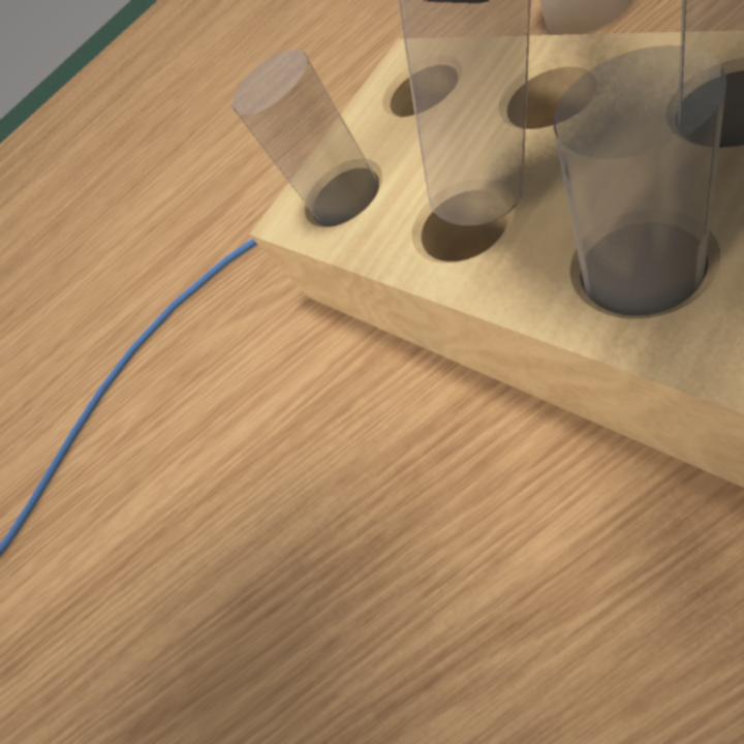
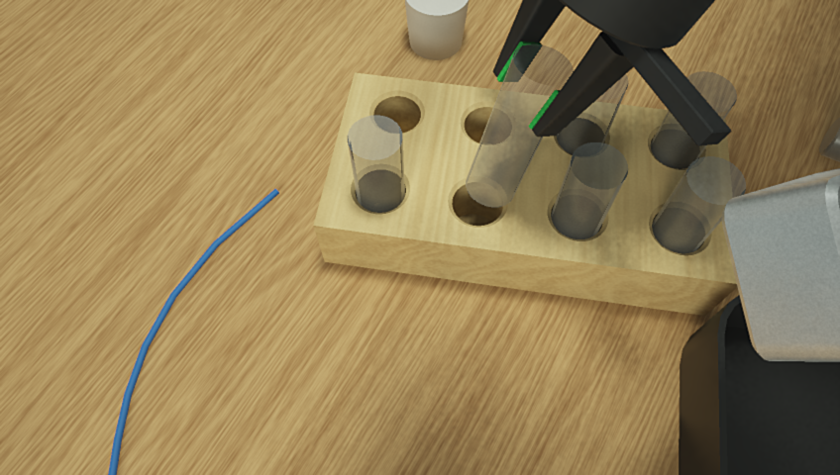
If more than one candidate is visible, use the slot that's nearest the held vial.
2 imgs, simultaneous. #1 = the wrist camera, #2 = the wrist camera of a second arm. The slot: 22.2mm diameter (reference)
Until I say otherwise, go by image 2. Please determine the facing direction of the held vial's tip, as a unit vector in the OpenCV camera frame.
[-0.19, 0.58, 0.80]
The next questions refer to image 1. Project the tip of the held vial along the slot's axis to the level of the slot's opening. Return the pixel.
(481, 212)
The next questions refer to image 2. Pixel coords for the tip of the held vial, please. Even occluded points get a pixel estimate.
(489, 188)
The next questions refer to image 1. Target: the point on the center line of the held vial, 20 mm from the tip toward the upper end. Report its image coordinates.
(470, 115)
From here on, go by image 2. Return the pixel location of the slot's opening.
(477, 201)
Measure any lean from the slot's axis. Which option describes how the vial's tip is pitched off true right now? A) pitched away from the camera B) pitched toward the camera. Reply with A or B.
B
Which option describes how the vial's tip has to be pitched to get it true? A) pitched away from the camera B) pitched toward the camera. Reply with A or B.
A
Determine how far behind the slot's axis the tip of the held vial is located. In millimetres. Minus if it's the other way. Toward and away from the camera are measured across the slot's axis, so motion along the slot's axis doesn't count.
3.3
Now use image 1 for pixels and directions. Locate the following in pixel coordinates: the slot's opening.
(461, 219)
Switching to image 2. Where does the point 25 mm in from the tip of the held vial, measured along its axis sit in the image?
(507, 148)
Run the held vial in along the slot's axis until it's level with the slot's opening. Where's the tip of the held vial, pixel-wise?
(487, 196)
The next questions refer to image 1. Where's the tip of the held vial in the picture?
(474, 194)
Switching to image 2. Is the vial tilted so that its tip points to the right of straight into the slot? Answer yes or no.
no
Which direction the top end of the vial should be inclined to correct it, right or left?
It should be inclined to the left.
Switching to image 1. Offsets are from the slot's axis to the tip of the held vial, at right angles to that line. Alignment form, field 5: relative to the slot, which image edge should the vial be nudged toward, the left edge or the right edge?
Left edge
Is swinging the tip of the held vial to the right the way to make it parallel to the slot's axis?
Yes
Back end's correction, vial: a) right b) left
b
